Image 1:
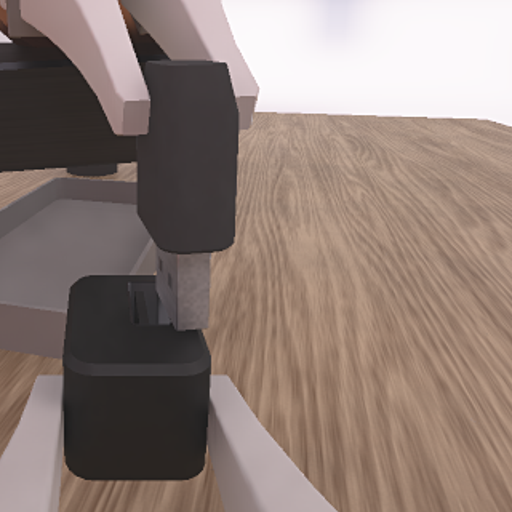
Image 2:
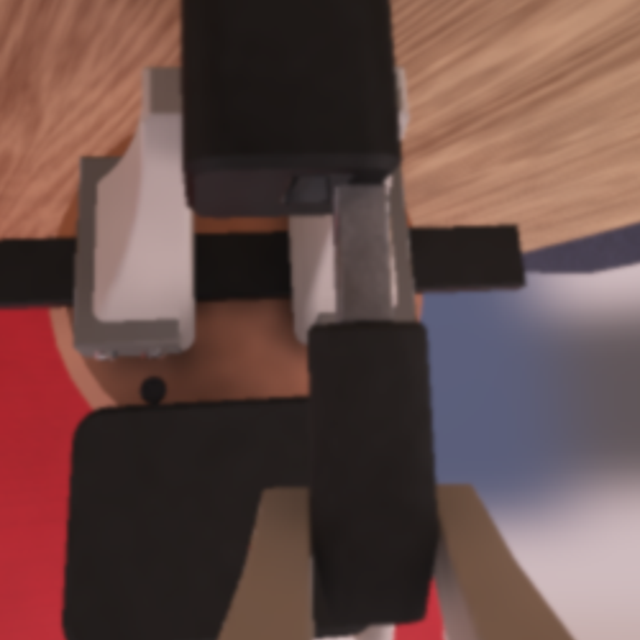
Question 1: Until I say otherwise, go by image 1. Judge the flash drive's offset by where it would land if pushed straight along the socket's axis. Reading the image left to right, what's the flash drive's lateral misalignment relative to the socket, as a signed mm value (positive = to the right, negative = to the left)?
+4.7 mm
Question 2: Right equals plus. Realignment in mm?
-4.7 mm
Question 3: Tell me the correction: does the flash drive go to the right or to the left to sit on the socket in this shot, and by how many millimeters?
To the left, 4.7 millimeters
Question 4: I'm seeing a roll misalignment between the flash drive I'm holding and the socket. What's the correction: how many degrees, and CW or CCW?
6.8° CW
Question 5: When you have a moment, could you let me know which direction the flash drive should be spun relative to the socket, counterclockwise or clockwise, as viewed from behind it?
Clockwise
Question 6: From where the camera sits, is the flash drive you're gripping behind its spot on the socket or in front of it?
In front
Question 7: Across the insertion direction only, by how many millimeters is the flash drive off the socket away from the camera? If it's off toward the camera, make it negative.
-1.8 mm
